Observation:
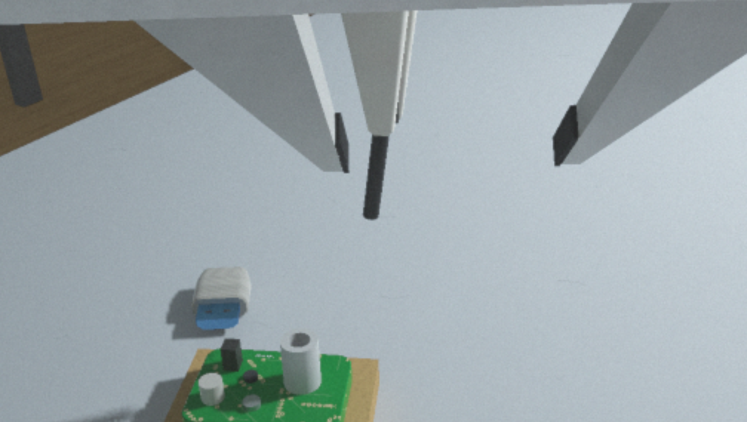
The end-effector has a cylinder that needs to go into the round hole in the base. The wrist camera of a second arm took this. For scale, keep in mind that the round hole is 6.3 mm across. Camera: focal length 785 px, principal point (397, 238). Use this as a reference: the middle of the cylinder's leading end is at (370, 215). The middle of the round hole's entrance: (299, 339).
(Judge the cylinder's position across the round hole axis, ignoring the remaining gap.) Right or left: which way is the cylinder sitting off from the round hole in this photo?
right

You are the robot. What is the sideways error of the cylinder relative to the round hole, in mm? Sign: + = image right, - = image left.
+22 mm

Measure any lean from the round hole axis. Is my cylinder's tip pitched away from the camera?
Yes.

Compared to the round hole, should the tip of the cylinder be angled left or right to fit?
Right.

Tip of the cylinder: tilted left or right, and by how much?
Left by 7°

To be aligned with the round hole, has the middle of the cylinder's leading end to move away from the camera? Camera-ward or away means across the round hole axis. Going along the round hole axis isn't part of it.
no

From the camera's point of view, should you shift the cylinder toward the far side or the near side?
The near side
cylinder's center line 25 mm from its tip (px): (380, 139)
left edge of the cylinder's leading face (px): (362, 215)
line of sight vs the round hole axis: 51°
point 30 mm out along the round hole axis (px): (291, 248)
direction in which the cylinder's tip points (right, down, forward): [-0.12, 0.80, 0.59]
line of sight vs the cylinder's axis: 55°

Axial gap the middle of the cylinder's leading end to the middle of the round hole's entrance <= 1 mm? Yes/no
no
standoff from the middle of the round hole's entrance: 24 mm
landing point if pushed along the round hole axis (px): (372, 282)
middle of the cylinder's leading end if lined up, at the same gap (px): (292, 268)
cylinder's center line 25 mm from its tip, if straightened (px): (369, 135)
